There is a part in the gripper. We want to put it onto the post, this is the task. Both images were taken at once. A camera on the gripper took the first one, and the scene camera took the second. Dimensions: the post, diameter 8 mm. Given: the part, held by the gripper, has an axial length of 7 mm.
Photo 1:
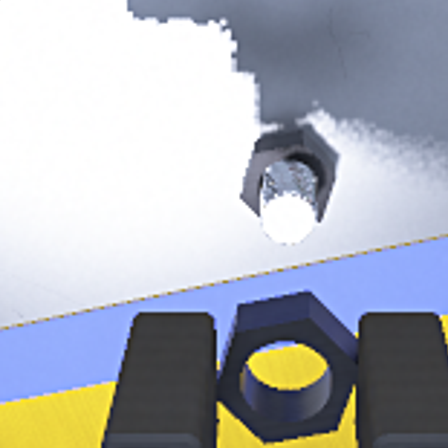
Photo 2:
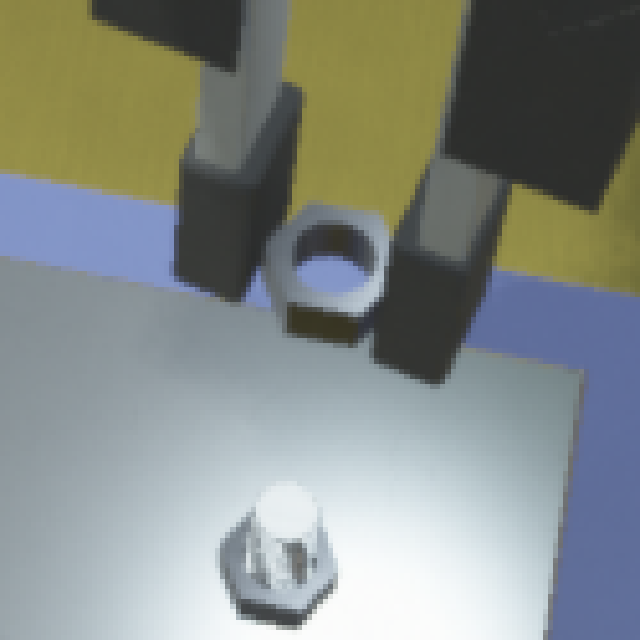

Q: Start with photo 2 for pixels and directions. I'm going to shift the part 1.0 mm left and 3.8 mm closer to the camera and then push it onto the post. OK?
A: Not yet. Swing the part's back end 2° closer to the camera, pivoting on its leading end. Then make that move, and guide it straight on.
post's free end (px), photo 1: (288, 219)
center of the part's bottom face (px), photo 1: (288, 351)
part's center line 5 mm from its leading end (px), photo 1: (286, 374)
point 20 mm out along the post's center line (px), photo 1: (288, 281)
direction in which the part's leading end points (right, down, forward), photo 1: [0.04, -0.43, 0.90]
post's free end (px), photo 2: (286, 511)
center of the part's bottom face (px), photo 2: (329, 292)
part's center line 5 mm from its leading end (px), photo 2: (333, 266)
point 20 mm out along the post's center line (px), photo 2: (298, 432)
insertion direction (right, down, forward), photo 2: [0.05, 0.56, 0.83]
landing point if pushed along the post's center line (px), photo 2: (299, 483)
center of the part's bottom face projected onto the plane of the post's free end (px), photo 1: (287, 193)
